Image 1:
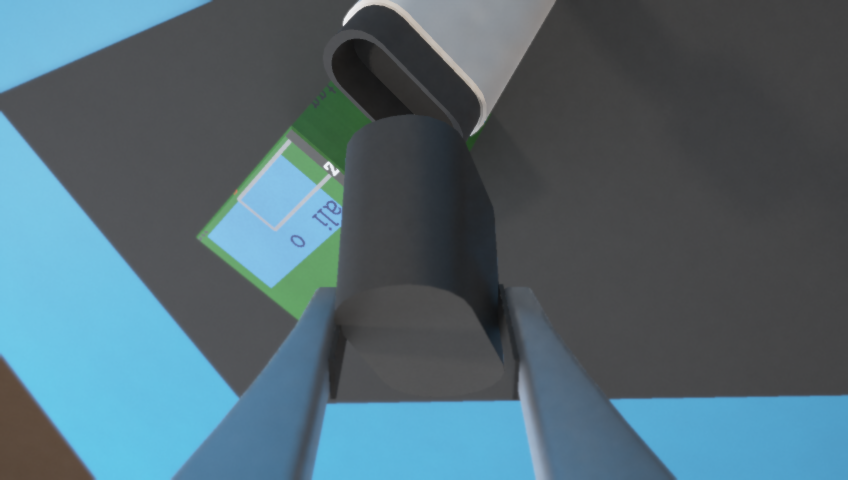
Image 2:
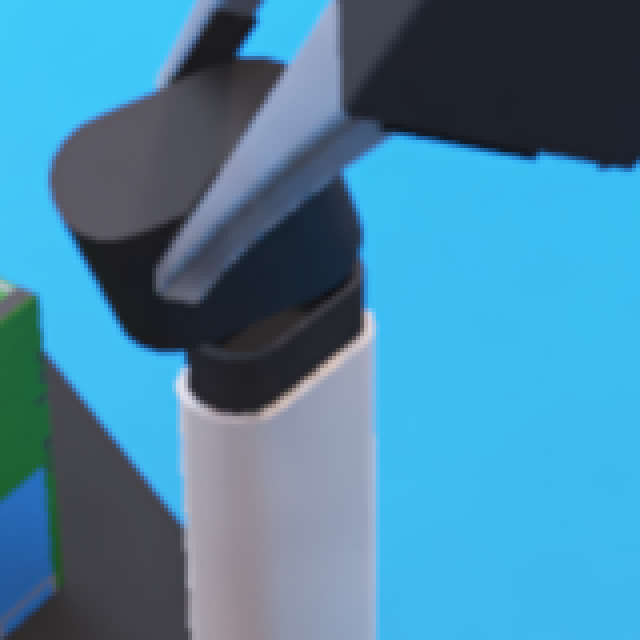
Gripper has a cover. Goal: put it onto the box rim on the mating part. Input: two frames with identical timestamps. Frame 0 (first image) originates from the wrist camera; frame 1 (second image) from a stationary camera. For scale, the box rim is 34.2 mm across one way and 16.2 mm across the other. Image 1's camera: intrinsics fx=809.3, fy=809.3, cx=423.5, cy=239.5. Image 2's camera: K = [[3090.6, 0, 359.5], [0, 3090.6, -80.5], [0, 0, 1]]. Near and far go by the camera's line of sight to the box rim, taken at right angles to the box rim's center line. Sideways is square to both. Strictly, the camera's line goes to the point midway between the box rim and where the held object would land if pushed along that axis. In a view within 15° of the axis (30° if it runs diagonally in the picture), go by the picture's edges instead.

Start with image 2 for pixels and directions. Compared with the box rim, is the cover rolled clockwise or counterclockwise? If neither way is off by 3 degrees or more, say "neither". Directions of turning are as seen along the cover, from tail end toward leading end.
clockwise
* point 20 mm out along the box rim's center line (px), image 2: (272,193)
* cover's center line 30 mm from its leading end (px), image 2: (188,159)
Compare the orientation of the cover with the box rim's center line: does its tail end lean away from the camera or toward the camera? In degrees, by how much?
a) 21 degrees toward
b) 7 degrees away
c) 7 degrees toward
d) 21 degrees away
a
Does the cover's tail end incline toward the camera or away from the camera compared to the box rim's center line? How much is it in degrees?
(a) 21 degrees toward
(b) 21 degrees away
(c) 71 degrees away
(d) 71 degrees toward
a
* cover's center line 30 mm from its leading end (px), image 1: (423,327)
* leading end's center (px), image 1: (423,186)
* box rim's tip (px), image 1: (393,100)
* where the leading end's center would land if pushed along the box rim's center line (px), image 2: (240,352)
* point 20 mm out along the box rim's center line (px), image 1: (350,157)
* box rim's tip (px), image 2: (275,297)
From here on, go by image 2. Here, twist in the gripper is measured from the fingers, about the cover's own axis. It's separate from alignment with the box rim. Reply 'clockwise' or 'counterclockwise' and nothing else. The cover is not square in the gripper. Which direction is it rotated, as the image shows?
counterclockwise
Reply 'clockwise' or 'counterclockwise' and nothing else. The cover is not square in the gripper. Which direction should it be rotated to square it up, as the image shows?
clockwise
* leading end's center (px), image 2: (237,265)
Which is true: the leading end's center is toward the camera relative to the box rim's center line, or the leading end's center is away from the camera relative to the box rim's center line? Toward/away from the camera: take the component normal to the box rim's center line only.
toward
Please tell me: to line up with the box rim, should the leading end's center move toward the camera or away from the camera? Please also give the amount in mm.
away, 13.1 mm
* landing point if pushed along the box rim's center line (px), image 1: (454,137)
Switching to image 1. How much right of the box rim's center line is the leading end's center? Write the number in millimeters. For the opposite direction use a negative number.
14.2
